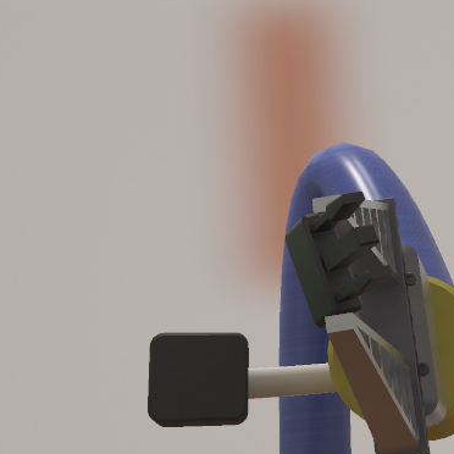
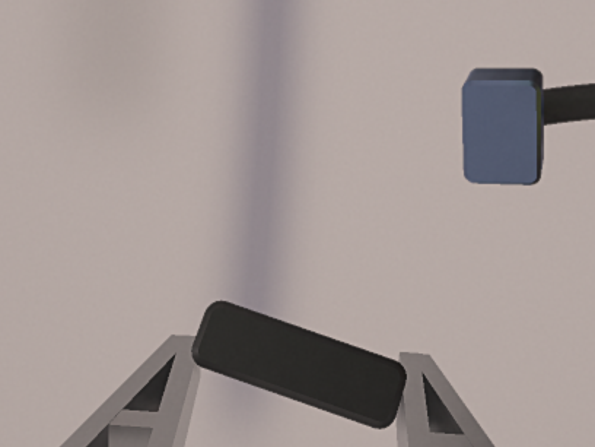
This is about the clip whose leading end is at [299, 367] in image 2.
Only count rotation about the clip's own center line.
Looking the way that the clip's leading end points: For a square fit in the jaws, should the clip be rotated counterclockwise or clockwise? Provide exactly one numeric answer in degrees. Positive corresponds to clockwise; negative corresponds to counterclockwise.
-14
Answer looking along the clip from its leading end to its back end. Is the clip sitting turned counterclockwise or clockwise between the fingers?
counterclockwise
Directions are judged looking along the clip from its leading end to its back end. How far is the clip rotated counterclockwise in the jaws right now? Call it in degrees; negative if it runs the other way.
+14
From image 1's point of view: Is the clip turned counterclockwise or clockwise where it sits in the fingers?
counterclockwise
